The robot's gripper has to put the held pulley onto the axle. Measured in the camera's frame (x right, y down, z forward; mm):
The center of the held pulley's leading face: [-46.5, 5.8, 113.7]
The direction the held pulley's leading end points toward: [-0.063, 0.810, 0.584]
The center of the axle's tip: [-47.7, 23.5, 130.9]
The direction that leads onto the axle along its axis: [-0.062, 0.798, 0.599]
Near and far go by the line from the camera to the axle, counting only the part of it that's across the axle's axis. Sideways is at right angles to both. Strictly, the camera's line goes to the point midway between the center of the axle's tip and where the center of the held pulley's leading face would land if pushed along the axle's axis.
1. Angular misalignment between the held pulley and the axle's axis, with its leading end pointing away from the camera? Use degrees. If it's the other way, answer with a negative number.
-1

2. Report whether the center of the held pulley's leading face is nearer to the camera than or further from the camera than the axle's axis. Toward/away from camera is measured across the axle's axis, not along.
Nearer

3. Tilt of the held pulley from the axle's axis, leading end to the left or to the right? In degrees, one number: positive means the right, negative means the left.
0

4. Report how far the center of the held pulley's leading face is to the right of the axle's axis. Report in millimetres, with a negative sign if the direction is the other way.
-2
